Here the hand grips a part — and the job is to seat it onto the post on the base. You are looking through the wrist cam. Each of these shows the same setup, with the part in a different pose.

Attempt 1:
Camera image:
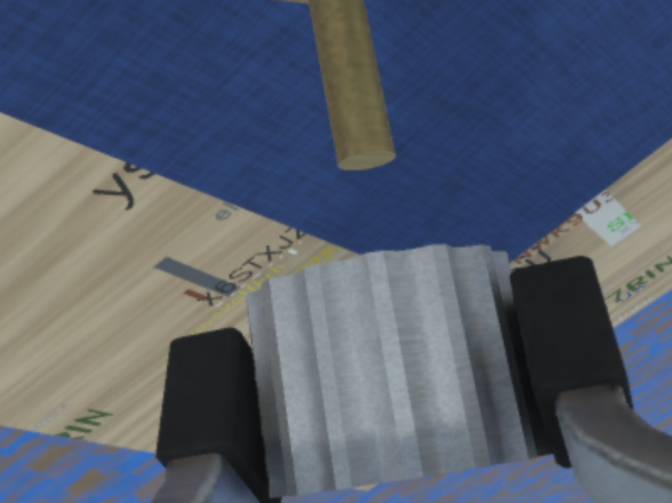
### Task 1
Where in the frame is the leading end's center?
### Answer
(376, 279)
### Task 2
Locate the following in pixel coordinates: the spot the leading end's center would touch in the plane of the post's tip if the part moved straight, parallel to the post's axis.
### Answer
(353, 159)

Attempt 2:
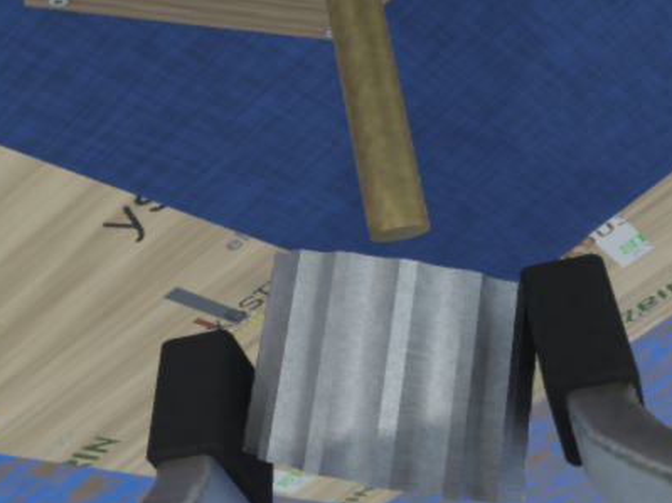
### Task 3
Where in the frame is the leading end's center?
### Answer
(405, 276)
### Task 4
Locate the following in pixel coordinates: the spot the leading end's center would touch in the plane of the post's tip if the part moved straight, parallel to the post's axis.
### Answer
(396, 232)

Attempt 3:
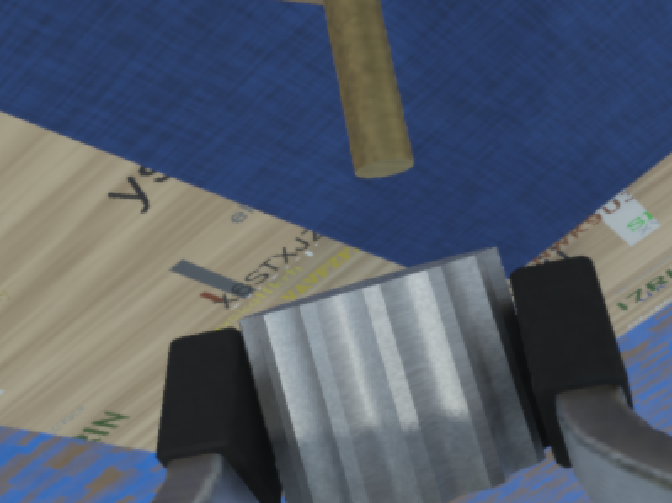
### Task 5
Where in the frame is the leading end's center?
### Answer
(366, 282)
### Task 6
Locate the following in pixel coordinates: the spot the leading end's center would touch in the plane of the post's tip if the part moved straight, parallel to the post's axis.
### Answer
(346, 173)
